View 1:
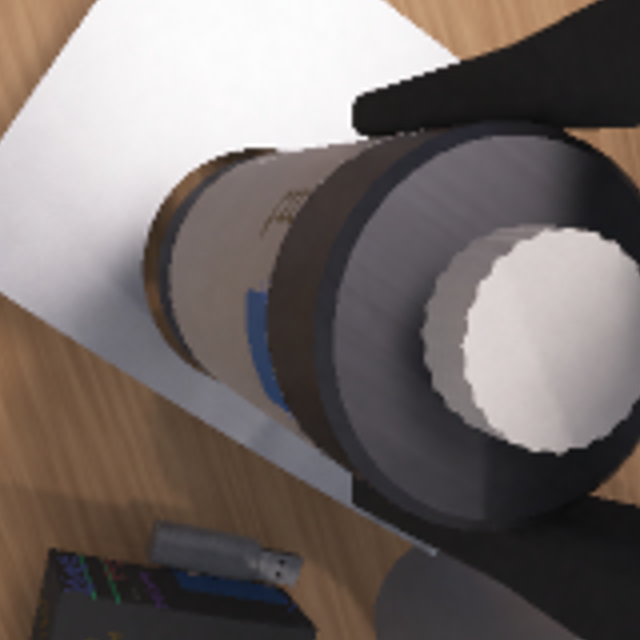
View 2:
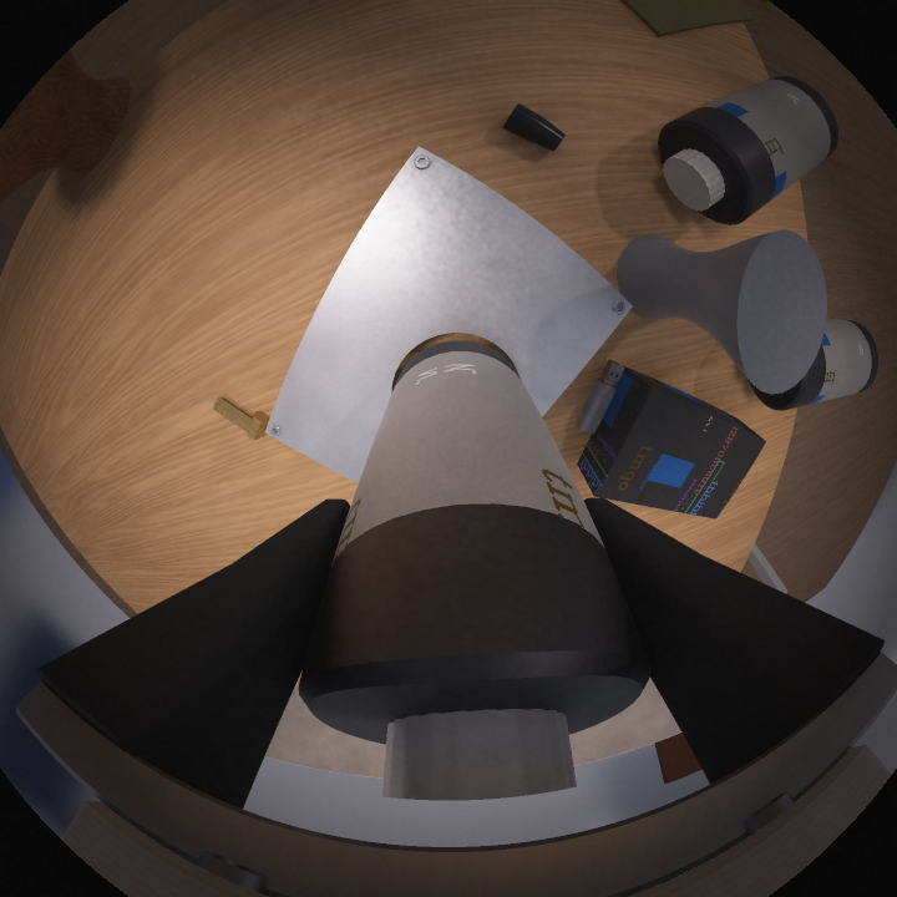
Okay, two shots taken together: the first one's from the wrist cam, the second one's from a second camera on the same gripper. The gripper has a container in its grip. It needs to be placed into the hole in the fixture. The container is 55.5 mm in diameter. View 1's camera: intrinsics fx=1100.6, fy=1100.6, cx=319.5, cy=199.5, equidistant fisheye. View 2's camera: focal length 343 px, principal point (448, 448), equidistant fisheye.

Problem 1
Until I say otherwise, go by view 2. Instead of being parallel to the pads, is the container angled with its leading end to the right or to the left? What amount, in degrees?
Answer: 0.0 deg
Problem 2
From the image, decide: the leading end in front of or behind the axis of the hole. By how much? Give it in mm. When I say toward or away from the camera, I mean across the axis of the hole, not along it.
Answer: In front, 0.4 mm
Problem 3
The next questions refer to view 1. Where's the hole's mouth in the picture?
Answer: (262, 268)
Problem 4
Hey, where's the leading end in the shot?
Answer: (272, 273)
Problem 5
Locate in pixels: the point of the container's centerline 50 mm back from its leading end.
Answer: (342, 290)
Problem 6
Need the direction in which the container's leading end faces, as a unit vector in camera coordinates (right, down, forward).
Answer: [-0.31, 0.00, 0.95]
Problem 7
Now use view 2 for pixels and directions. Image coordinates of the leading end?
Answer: (459, 403)
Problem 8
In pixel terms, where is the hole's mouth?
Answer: (456, 397)
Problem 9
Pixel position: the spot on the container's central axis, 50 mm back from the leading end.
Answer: (463, 472)
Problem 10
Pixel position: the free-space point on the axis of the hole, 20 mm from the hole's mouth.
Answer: (458, 416)
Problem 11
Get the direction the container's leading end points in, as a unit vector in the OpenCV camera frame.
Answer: [0.00, -0.52, 0.85]
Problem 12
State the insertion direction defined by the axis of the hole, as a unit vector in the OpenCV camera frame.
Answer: [0.00, -0.52, 0.85]
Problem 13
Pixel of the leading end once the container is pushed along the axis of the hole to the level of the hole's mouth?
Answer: (458, 396)
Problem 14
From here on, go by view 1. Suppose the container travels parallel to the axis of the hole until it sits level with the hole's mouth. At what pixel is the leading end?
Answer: (264, 271)
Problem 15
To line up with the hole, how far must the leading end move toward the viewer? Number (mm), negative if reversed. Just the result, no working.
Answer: 0.6
